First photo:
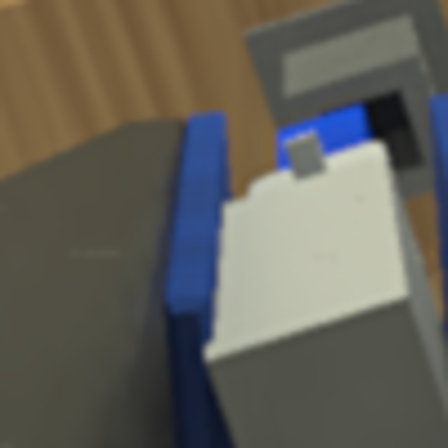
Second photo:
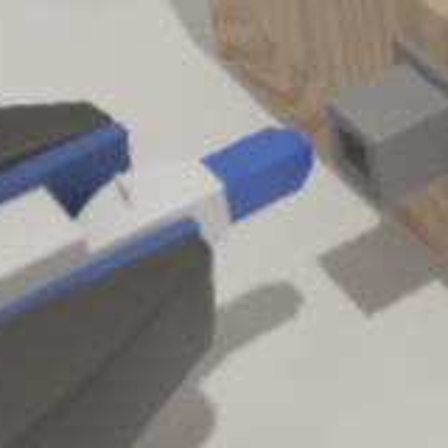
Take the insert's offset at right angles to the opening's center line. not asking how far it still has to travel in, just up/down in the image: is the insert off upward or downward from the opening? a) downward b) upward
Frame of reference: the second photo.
b

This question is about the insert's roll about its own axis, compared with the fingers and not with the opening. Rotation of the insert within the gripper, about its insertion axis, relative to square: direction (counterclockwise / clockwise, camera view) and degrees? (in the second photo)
counterclockwise, 14°

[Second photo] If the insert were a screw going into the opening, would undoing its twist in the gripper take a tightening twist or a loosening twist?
It would take a tightening twist of 14 degrees.
